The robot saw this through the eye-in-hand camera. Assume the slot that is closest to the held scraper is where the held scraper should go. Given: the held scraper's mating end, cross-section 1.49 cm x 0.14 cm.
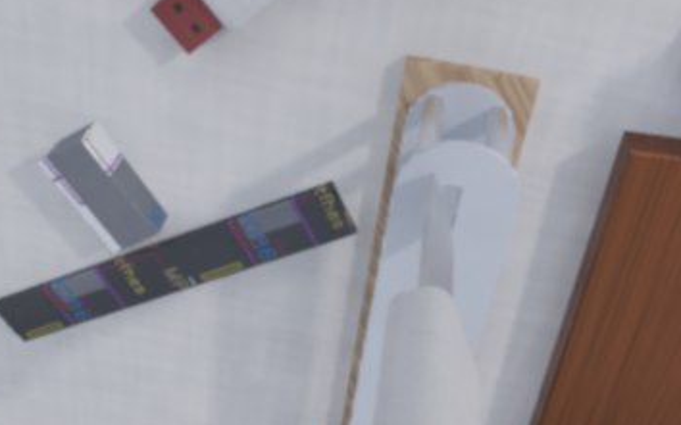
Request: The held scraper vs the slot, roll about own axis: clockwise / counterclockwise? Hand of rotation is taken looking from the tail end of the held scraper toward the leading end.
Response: counterclockwise
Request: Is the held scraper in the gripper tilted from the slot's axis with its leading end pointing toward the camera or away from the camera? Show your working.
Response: If it were straight, the held scraper would be seen about 30° from end-on
It's seen about 27° from end-on
Its tail end leans 30 - 27 = 3° toward the camera, so its leading end points away from the camera
Final answer: away
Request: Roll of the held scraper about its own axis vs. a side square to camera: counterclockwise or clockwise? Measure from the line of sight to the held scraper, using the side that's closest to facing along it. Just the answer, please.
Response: counterclockwise
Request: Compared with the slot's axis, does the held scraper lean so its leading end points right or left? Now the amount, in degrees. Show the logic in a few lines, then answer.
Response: Leading end at (441, 198)
50 mm back along its center line: (434, 350)
If it were straight, that would be at (431, 361)
The difference has a component of 2.1 px right
At about 6.49 px/mm, that's 2.1 / 6.49 = 0.3 mm
Its tail end leans asin(0.3 / 50) = 0° that way
Final answer: 0°
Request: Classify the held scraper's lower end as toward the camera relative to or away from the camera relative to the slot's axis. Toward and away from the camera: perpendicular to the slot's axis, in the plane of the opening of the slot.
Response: toward
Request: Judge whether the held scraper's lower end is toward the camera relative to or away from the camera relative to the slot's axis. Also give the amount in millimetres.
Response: toward, 6.2 mm
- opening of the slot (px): (443, 224)
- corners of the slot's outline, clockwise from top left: (444, 187), (460, 190), (443, 258), (428, 255)
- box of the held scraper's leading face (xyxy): [431, 171, 450, 224]
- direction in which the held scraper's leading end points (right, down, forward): [0.09, -0.61, 0.79]
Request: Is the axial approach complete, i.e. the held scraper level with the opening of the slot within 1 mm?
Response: yes
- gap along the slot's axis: 0.4 mm
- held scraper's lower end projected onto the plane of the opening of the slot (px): (441, 197)
